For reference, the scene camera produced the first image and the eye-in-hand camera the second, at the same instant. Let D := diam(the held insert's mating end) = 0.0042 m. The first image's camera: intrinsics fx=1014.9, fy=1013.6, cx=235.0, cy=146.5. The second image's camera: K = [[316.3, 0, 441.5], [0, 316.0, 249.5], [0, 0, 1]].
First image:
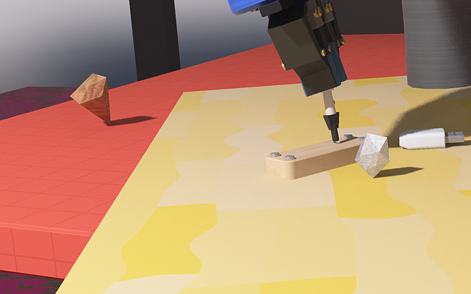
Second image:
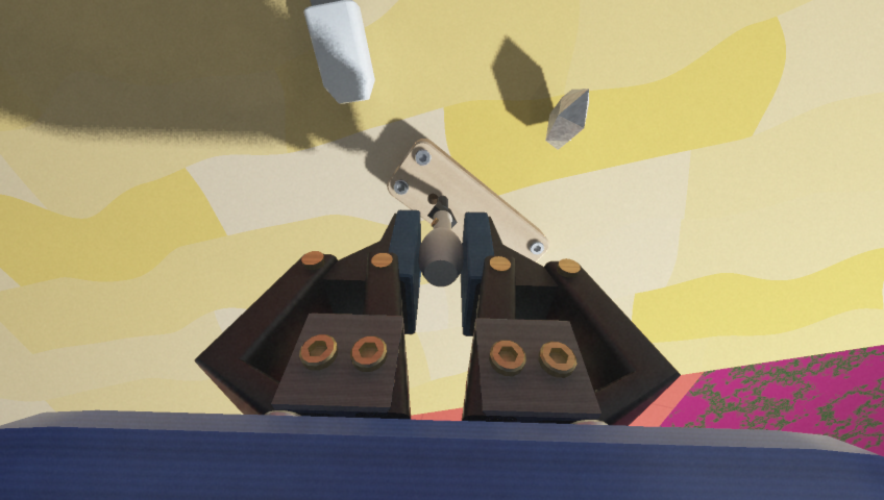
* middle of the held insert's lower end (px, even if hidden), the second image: x=442, y=199
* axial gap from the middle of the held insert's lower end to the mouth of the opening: 2 mm

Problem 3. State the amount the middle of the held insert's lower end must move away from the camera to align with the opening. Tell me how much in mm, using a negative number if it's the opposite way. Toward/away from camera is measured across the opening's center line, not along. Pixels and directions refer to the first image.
4

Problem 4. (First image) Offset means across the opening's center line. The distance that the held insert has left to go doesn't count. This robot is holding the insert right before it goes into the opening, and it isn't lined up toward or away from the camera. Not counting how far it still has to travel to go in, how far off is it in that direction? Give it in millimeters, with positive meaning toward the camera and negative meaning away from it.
+4 mm
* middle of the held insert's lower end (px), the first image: x=336, y=140
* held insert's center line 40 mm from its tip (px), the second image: x=441, y=253
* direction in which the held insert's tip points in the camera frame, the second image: [0.01, -0.52, 0.86]

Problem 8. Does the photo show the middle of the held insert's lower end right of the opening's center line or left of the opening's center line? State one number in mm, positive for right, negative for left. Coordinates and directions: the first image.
-1

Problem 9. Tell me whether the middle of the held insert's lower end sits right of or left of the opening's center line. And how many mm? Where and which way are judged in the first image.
left, 1 mm
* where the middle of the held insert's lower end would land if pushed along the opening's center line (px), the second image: x=442, y=198
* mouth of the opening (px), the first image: x=337, y=142
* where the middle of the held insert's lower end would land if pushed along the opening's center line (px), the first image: x=336, y=143

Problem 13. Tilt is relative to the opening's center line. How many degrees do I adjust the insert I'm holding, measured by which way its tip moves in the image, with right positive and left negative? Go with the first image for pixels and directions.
-7°

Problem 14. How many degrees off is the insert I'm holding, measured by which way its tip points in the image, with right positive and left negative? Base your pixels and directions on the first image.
7°
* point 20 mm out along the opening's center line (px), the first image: x=335, y=110
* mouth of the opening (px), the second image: x=433, y=199
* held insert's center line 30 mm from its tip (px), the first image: x=327, y=93

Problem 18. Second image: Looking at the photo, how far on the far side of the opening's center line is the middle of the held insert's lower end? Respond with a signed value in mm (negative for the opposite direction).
-1
